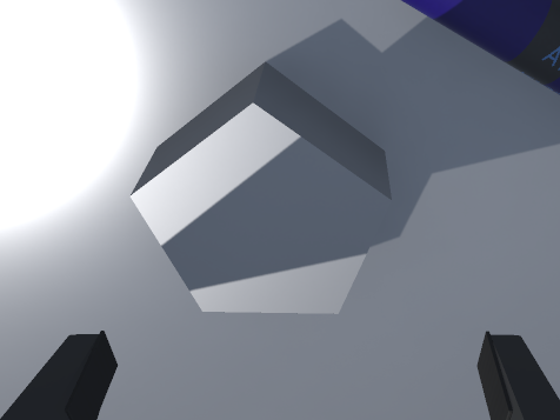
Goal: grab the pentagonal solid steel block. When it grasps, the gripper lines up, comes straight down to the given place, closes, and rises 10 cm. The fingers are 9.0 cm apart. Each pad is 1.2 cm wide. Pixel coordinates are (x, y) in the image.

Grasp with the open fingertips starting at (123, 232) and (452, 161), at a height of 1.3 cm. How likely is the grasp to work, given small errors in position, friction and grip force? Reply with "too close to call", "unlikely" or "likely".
likely
